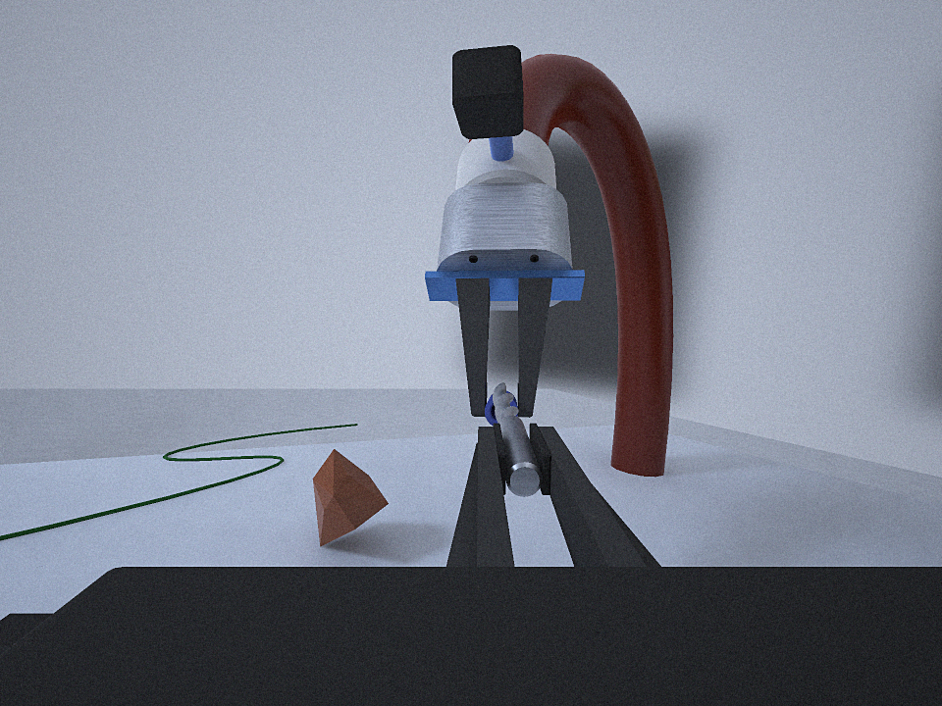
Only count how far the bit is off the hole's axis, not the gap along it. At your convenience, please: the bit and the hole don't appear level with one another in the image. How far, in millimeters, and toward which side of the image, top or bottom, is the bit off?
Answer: Toward the top, 10.5 mm
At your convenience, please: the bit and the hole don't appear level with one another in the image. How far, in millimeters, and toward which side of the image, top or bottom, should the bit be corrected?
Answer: Toward the bottom, 10.5 mm
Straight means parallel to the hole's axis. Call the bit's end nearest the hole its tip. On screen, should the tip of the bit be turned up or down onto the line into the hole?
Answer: down
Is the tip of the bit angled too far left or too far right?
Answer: Too far left
